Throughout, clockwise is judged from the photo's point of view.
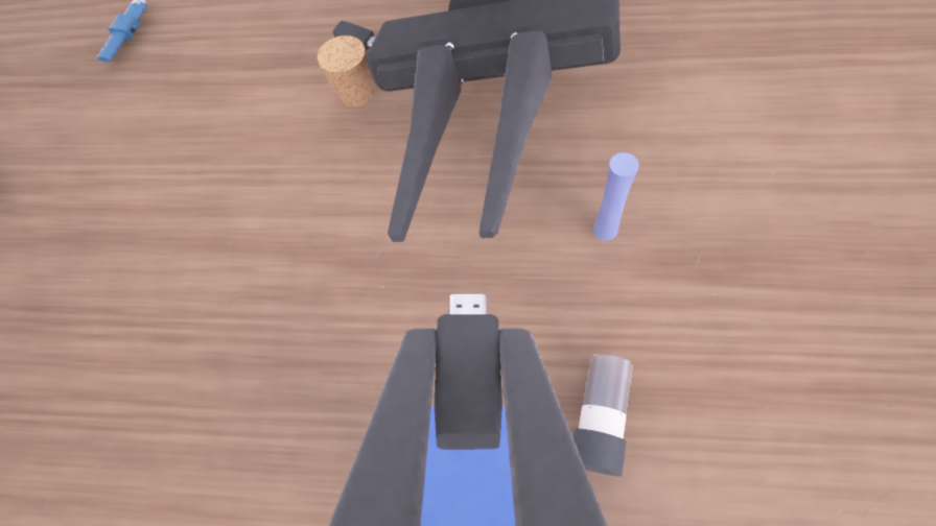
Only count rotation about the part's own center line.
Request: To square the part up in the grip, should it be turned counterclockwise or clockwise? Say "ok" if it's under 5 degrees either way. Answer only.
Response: ok
